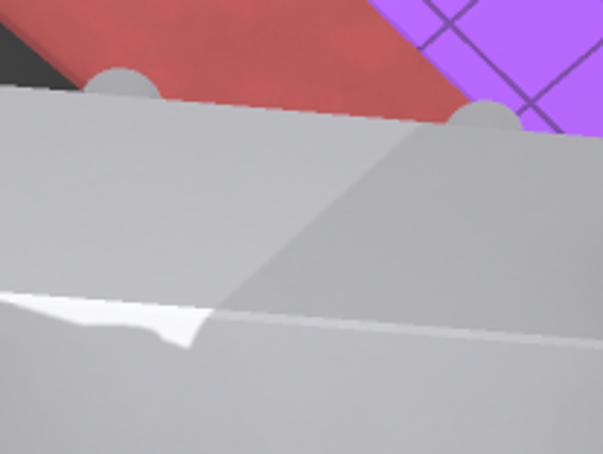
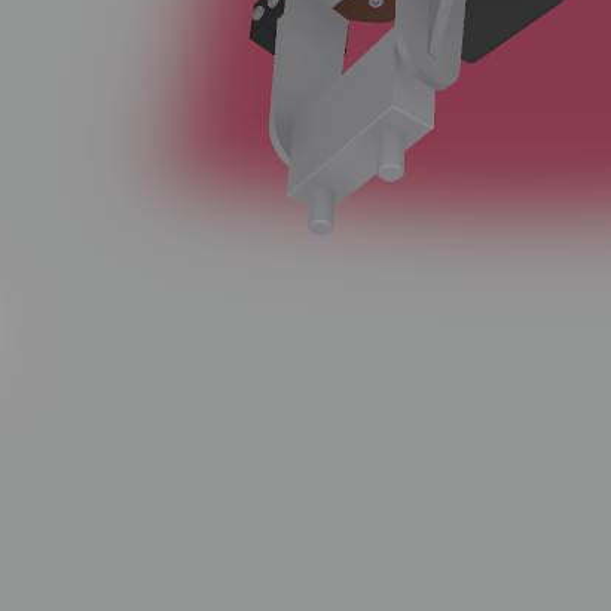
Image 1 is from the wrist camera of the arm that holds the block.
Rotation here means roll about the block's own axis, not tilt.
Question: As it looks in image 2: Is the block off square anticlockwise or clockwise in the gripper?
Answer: anticlockwise
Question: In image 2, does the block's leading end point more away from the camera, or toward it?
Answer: toward
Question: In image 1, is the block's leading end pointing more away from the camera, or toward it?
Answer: away
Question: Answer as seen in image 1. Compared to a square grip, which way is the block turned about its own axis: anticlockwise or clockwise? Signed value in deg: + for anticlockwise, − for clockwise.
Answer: -6
